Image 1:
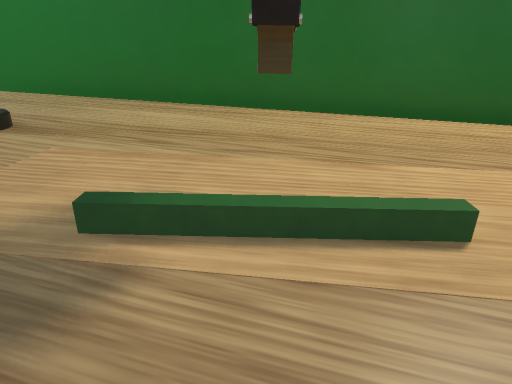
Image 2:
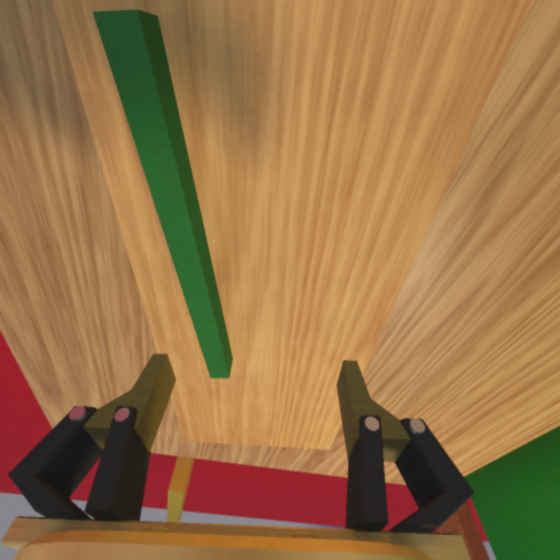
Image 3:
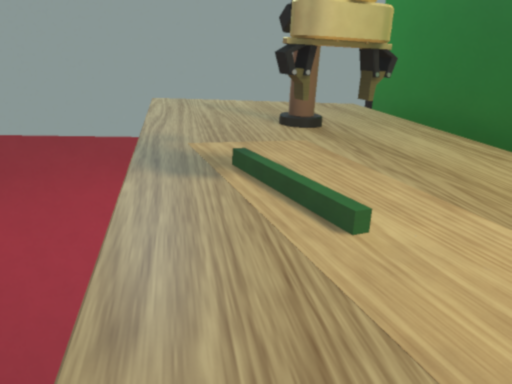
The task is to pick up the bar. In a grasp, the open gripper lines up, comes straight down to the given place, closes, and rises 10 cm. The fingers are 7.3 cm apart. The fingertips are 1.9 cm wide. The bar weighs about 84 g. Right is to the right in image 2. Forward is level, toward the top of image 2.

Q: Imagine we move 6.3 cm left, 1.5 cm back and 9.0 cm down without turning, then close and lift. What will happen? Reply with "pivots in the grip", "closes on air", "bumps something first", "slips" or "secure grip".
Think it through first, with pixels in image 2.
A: Open fingertips: (131, 270) and (232, 274)
Their height above the table: 0.6 cm
Way in: clear.
The fingers overlap it by 1.5 cm from their tips.
Width at the pads: 1.7 cm
Once gripped, the pads press on it head-on.
Weight: about 84 g
Center of mass: (193, 260), 1.4 cm horizontally from the middle of where it's gripped
The pads can hold that.
Answer: secure grip

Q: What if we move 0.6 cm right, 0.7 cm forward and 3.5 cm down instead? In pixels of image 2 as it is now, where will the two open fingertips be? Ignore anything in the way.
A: (201, 301) and (343, 306)

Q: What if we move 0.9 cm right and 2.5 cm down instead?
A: (206, 325) and (351, 330)

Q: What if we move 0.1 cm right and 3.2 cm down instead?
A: (193, 314) and (332, 319)

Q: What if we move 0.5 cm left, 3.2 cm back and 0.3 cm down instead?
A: (178, 400) and (320, 405)
